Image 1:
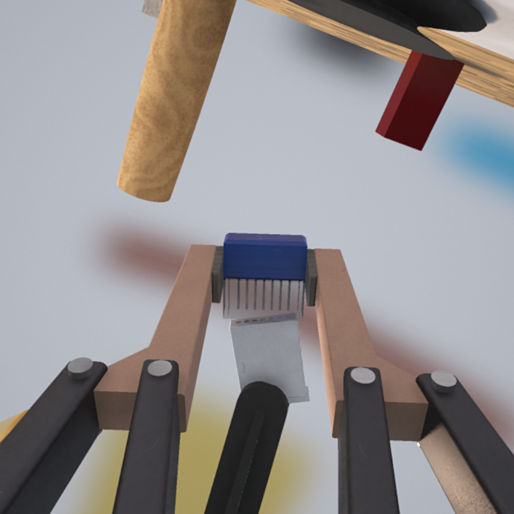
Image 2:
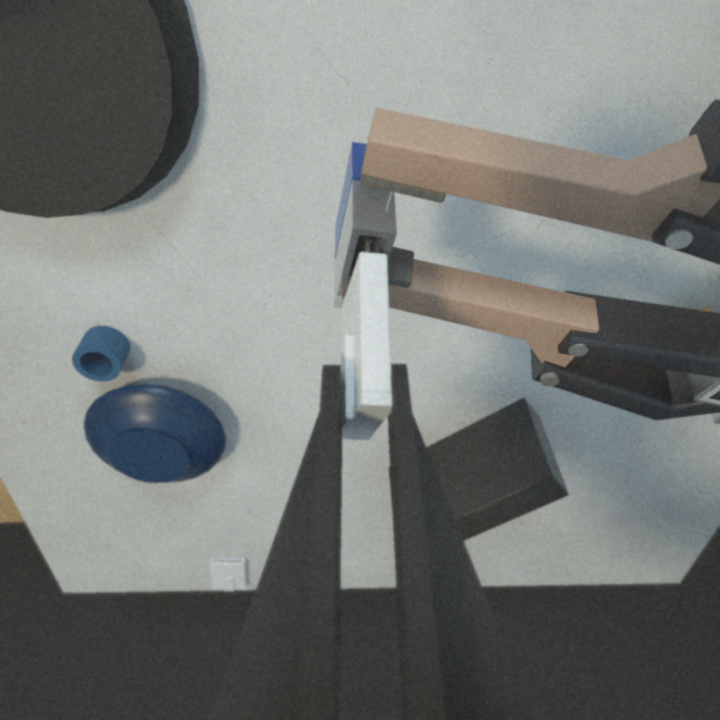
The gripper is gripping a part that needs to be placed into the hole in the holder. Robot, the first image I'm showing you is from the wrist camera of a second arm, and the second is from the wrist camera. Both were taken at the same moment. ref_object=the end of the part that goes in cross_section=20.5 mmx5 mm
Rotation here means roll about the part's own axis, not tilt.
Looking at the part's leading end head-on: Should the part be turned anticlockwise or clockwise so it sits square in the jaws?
clockwise
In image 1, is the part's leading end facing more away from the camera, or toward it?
toward
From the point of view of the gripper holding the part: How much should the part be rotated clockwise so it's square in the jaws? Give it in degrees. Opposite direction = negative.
-11
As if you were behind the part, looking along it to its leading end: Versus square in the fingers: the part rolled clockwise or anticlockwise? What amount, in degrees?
clockwise, 11°
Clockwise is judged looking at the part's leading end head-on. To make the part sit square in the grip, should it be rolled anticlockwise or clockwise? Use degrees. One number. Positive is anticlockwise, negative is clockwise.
-11
